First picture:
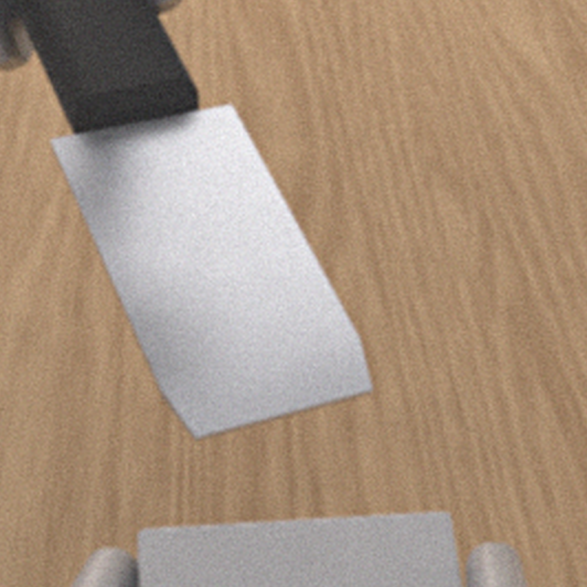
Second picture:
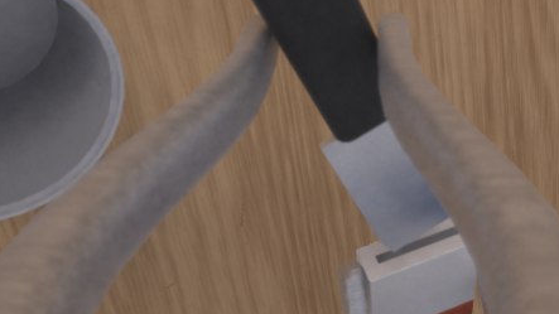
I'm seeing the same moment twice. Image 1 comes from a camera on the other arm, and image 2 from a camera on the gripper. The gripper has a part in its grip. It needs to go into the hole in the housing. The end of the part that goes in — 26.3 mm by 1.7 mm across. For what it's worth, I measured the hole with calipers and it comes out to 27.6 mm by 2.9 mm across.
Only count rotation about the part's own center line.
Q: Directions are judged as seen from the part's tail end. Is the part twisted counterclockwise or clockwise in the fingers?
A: Counterclockwise
